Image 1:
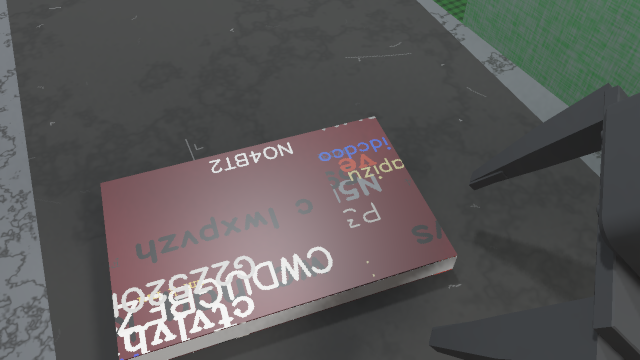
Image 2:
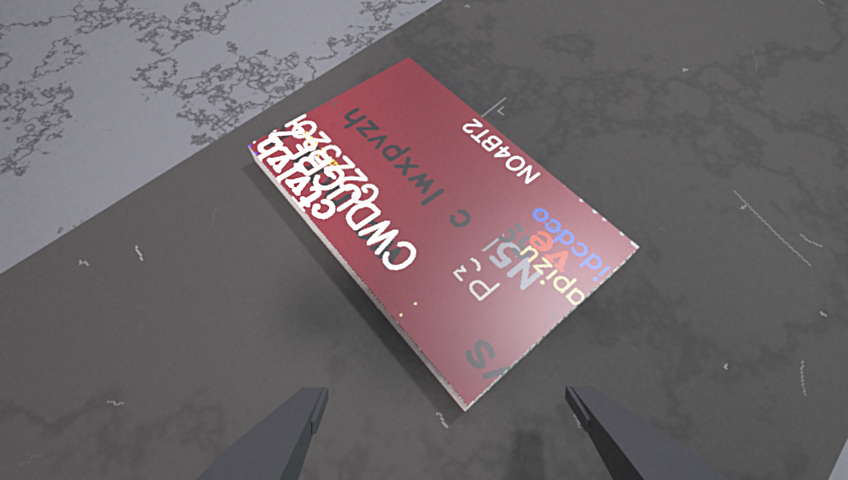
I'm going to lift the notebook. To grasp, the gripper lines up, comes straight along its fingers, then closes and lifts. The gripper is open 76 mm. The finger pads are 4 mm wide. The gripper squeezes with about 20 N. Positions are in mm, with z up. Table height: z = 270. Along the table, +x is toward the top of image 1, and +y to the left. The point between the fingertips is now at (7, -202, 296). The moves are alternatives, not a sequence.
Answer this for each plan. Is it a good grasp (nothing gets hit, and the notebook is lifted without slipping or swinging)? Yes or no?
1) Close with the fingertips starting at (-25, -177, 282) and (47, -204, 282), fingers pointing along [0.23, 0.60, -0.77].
No
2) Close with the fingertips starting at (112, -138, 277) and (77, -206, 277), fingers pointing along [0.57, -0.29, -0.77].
No
